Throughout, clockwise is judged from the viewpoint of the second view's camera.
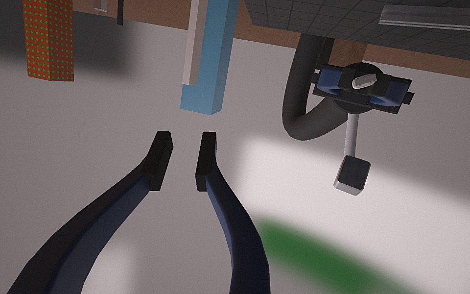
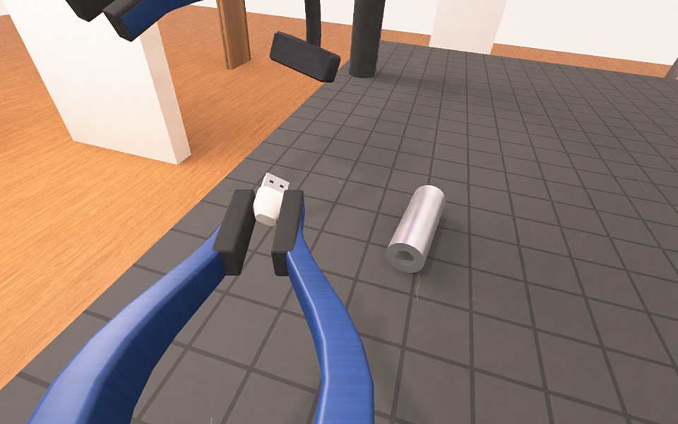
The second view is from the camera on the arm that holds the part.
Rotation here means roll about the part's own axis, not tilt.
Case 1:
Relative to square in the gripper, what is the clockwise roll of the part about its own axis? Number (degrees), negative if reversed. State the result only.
+30.0
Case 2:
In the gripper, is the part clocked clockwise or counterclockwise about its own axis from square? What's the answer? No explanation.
Clockwise
